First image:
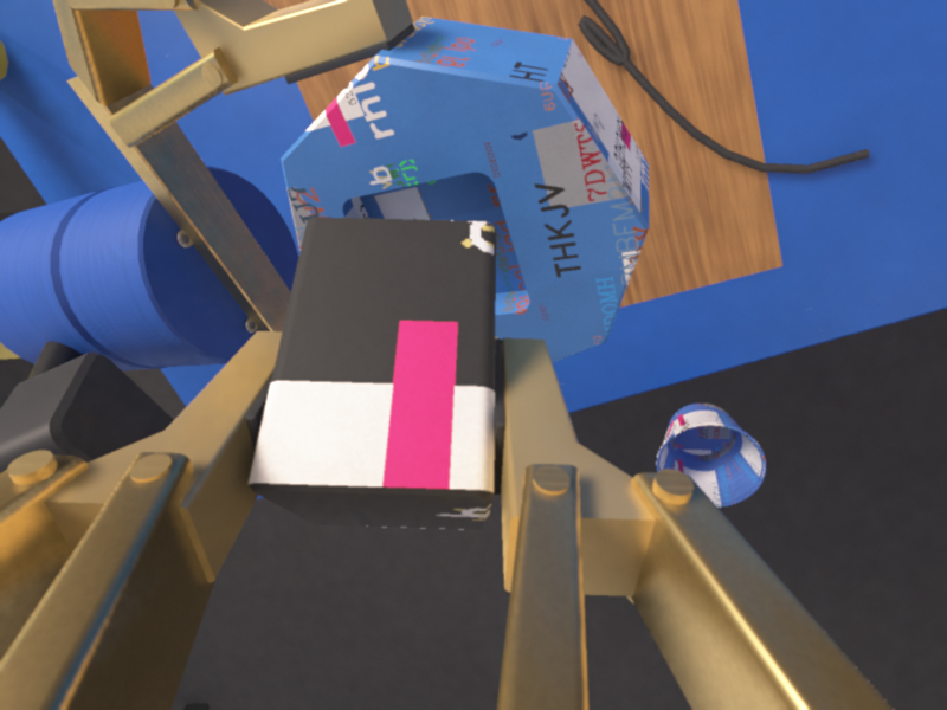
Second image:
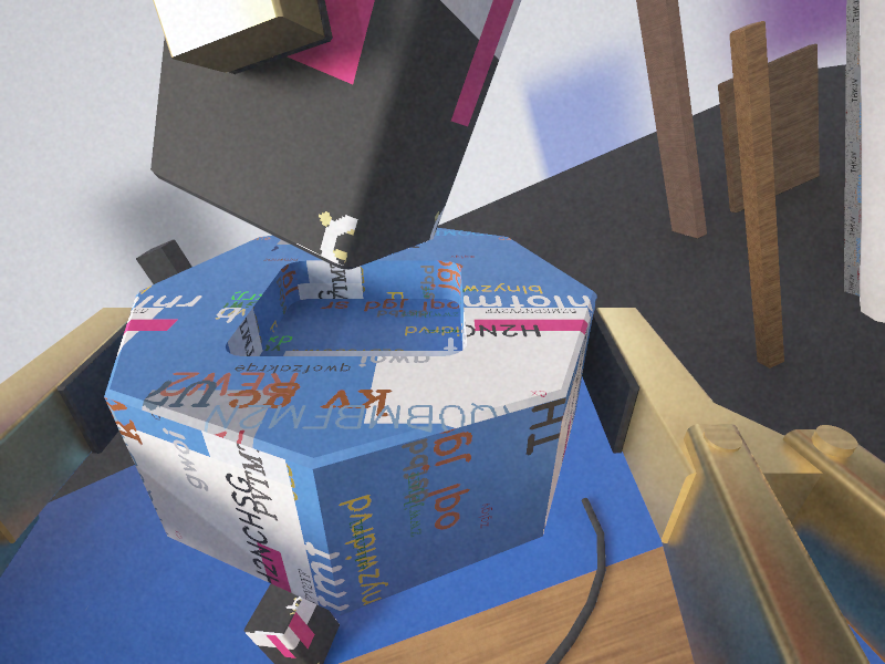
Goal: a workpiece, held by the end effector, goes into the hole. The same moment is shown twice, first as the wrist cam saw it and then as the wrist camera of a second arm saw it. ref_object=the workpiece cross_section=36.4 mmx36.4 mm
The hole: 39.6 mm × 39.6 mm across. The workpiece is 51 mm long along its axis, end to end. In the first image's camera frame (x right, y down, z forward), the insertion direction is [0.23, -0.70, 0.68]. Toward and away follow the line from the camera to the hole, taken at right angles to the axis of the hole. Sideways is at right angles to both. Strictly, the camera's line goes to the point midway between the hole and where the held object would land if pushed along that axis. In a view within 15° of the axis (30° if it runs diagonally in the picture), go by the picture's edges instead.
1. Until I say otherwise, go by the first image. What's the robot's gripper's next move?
Swing the workpiece's rear end 17° left and 12° to the near side, pivoting on its leading end. Turn it 21° counterclockwise, as seen from its rear end. Move the workpiece 4.3 mm right and 6.2 mm to the far side. Then guide it straight in.
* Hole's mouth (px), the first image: x=438, y=258
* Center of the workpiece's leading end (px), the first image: x=410, y=272
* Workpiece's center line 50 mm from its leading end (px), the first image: x=386, y=506
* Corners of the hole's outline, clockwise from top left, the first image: x=336, y=201, x=490, y=168, x=533, y=311, x=401, y=324
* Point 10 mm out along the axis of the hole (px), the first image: x=427, y=282
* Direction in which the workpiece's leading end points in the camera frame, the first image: [0.03, -0.90, 0.44]
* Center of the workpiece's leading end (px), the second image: x=311, y=212
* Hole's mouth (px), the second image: x=360, y=299
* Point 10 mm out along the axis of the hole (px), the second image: x=356, y=250
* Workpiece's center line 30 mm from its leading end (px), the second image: x=358, y=25
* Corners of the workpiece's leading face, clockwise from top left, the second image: x=151, y=174, x=290, y=174, x=430, y=240, x=345, y=271
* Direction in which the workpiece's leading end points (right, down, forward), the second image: [-0.35, 0.84, 0.40]
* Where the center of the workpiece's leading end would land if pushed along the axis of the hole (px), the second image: x=323, y=297
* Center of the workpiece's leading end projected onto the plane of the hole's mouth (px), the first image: x=432, y=232
